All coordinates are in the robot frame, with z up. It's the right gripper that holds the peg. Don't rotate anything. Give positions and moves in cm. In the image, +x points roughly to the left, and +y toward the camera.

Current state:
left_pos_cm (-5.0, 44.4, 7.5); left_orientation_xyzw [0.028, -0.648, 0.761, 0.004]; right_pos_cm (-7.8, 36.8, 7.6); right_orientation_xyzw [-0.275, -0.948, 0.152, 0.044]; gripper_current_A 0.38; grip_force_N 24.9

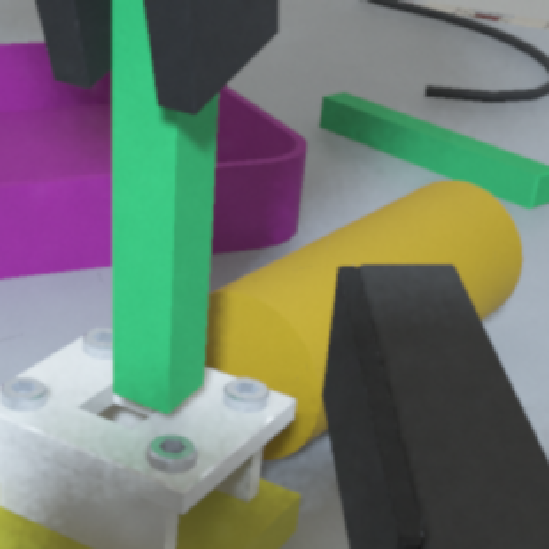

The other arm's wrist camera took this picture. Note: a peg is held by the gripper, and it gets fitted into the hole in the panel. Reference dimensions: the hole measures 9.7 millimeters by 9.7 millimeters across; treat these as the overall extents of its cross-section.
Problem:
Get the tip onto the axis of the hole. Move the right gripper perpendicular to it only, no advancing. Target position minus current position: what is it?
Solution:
(0.5, 0.0, 0.0)
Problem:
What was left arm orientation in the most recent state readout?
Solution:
[0.028, -0.648, 0.761, 0.004]
